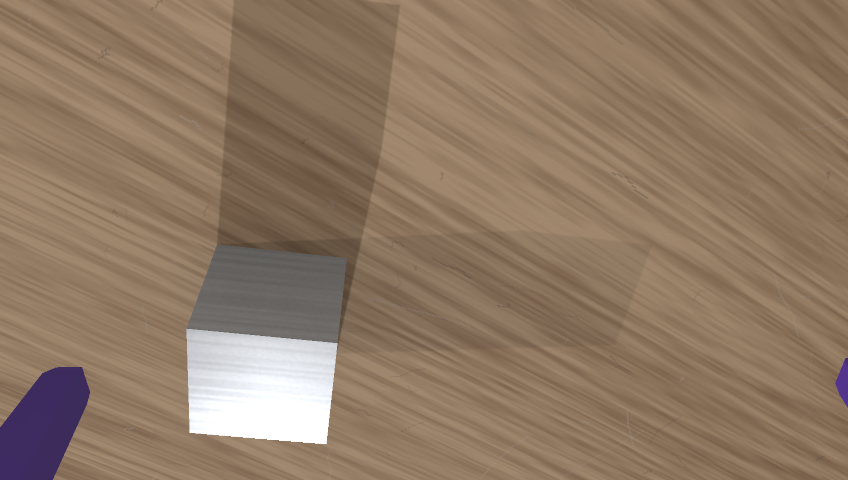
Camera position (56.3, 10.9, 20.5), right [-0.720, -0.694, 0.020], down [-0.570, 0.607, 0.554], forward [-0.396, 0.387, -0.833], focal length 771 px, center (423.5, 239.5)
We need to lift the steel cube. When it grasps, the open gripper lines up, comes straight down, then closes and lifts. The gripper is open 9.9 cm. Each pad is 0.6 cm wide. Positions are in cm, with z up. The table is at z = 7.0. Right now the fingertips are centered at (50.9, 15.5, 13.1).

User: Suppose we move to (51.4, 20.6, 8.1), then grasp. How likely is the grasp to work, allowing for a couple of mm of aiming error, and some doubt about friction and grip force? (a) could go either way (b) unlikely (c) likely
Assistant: c

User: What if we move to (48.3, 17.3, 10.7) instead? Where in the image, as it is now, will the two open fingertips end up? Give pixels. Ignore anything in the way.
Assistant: (210, 412) and (760, 405)
